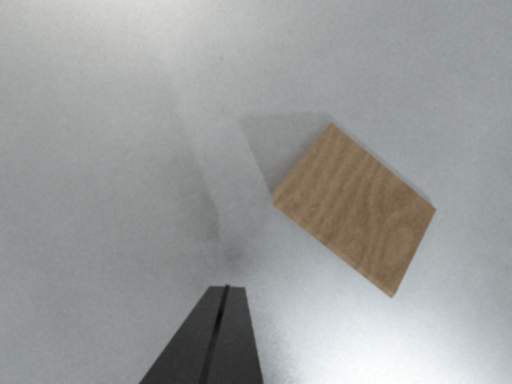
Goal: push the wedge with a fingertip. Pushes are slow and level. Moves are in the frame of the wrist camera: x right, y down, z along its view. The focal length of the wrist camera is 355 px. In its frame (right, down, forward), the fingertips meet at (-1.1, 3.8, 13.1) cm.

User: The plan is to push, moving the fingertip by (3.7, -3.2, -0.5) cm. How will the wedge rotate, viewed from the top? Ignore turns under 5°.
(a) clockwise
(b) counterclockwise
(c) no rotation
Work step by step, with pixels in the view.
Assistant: The push goes from (227, 295) to (331, 211).
In the view, it goes mostly right.
The center of mass is at (349, 214). Projected to the push's height, it's at (354, 218).
The push's line passes above the center of mass.
Pushing right, above the center of mass, turns it clockwise.
Answer: a
